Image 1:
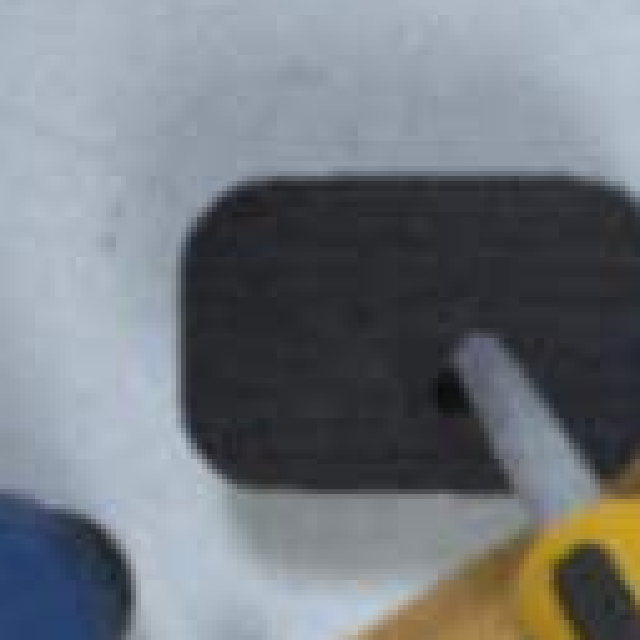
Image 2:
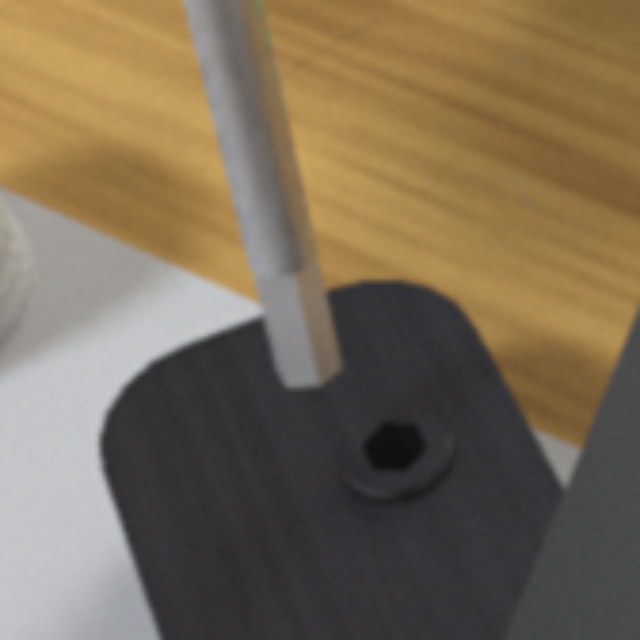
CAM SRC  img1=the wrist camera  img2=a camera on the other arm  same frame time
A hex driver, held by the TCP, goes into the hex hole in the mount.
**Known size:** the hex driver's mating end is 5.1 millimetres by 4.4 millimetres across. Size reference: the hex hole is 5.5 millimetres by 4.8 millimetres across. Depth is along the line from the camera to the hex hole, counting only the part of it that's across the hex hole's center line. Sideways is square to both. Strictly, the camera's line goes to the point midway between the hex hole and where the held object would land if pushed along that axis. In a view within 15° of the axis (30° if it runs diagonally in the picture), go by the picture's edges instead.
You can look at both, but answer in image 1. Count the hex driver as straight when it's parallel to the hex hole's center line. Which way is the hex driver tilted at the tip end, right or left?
Left
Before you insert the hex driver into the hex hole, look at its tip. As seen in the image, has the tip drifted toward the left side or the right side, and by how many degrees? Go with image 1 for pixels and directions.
The left side, 16 degrees
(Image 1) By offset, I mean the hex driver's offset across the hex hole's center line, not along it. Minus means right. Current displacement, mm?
-3.9 mm
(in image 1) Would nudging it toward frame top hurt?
Yes
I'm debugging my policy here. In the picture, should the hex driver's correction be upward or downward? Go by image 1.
Downward
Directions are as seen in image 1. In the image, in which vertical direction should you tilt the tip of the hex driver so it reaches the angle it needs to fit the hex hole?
Down
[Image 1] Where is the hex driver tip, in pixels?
(479, 357)
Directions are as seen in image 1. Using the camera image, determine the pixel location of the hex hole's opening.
(456, 392)
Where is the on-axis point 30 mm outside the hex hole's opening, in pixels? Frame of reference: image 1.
(385, 425)
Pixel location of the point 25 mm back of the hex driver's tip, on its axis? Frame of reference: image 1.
(511, 412)
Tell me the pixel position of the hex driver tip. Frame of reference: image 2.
(310, 373)
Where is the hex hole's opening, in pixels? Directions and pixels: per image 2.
(395, 446)
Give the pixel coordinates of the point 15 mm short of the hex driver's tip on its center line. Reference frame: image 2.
(269, 199)
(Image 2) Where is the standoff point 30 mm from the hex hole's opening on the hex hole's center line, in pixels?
(313, 176)
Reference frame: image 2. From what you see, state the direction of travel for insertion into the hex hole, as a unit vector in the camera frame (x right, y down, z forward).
[0.05, 0.61, 0.79]
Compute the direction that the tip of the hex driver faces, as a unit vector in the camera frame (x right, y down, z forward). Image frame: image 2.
[0.08, 0.82, 0.57]
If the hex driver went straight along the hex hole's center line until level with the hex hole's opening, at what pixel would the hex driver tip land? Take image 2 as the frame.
(331, 433)
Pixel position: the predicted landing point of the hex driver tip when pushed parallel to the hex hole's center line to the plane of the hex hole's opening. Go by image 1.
(494, 351)
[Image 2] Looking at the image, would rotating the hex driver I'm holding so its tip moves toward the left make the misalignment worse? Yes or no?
Yes
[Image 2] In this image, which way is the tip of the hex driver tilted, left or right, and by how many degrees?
Left, 5 degrees
